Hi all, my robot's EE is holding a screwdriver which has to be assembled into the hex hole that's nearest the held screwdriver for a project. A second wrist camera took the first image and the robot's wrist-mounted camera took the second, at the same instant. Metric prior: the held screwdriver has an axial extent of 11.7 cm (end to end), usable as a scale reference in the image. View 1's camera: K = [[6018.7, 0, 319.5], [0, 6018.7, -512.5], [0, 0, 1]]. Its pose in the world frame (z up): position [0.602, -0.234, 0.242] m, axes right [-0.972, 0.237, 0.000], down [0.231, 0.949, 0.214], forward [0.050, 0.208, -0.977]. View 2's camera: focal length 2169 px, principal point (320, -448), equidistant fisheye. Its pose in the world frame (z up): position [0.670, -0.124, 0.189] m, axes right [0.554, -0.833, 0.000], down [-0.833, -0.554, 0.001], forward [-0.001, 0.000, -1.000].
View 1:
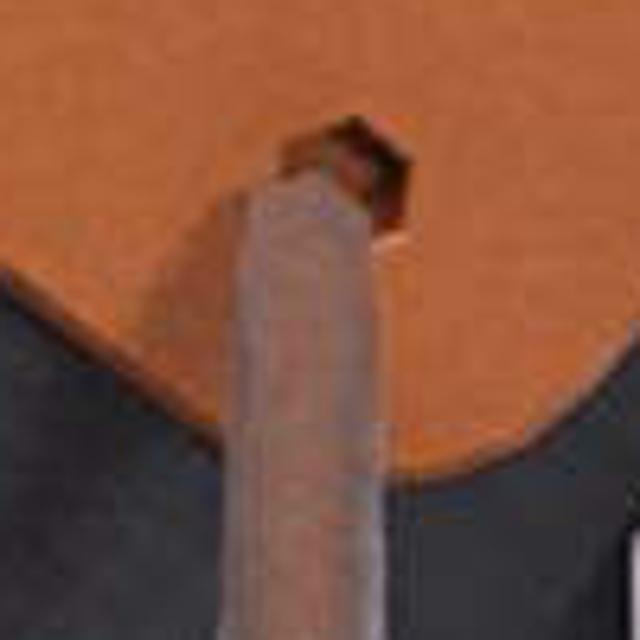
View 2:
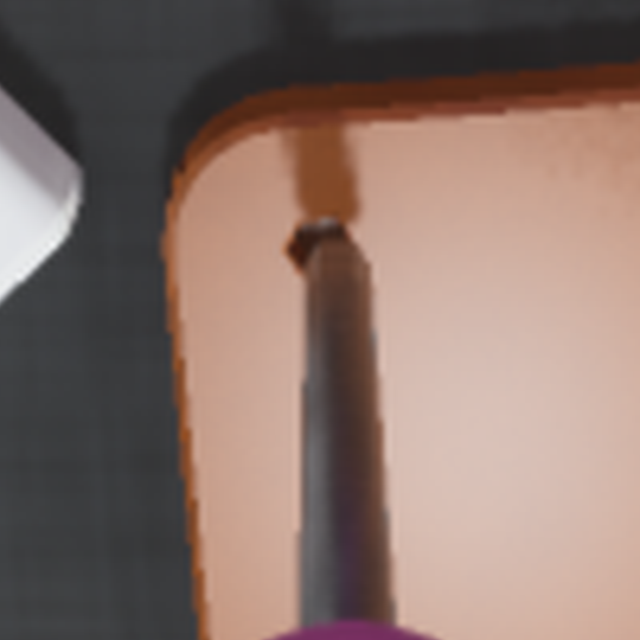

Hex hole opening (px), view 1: (343, 190)
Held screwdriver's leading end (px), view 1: (304, 232)
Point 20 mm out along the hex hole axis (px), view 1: (345, 367)
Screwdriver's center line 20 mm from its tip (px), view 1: (303, 417)
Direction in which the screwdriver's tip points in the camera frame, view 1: [0.00, -0.21, 0.98]
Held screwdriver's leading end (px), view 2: (338, 264)
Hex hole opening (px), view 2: (320, 248)
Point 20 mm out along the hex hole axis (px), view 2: (320, 329)
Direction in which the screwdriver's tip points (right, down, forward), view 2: [0.00, 0.00, 1.00]
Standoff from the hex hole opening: 6 mm
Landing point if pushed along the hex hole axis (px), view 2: (337, 240)
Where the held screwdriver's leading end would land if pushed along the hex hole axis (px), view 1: (304, 179)

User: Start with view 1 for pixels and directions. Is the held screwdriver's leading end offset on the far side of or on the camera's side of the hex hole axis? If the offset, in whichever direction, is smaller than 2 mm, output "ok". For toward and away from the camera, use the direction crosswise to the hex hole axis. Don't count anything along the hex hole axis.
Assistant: ok

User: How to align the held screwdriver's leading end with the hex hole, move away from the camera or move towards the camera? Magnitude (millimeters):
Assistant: 0 mm

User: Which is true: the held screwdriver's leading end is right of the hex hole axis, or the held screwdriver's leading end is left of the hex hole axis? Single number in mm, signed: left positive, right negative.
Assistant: 2

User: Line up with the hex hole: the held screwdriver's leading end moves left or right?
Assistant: Right
